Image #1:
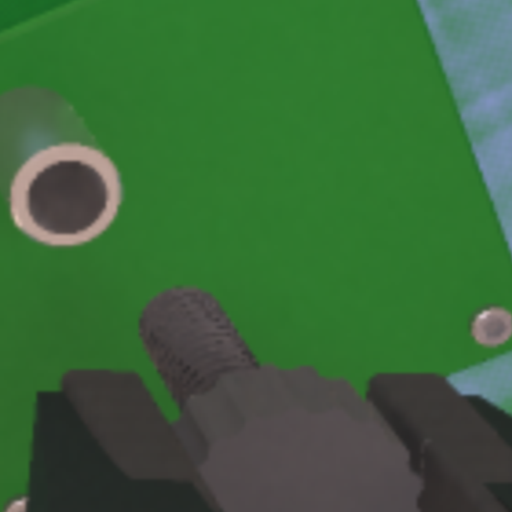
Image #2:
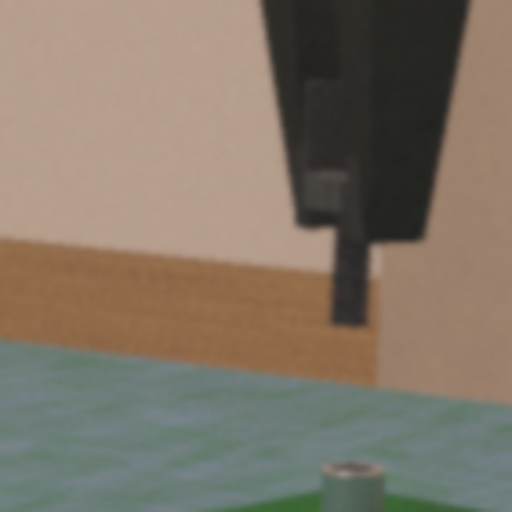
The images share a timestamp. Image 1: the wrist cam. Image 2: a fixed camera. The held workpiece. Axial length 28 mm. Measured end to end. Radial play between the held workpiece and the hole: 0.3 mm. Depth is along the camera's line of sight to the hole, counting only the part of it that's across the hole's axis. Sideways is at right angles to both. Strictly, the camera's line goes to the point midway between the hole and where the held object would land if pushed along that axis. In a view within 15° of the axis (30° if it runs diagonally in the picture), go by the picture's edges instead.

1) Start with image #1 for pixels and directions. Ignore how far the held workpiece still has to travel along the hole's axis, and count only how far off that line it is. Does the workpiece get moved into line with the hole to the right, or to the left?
left

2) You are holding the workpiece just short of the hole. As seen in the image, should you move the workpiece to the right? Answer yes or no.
No
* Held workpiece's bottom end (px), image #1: (179, 322)
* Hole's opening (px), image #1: (67, 197)
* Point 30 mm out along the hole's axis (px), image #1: (159, 345)
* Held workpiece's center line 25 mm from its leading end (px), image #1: (283, 491)
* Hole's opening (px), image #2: (353, 467)
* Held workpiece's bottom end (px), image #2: (348, 324)
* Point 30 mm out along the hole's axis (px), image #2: (357, 309)
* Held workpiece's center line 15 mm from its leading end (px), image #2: (352, 245)
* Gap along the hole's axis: 26.7 mm
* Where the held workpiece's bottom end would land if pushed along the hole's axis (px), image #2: (345, 465)
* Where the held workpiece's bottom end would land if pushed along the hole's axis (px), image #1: (94, 194)
